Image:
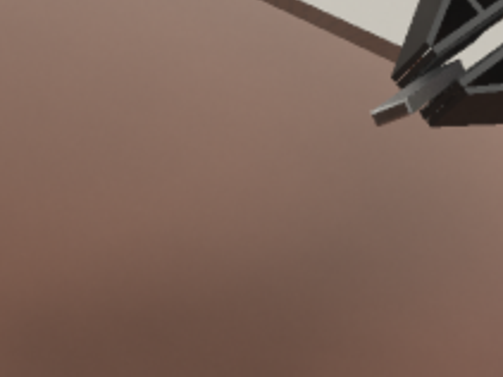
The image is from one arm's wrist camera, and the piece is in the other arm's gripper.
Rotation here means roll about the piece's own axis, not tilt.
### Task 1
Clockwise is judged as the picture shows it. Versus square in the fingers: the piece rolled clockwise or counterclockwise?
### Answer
clockwise
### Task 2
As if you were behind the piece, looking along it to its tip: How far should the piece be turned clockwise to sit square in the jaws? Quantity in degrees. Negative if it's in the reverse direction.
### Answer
+18
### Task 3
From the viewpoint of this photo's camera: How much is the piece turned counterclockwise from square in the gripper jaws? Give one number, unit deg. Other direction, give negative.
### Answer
-18
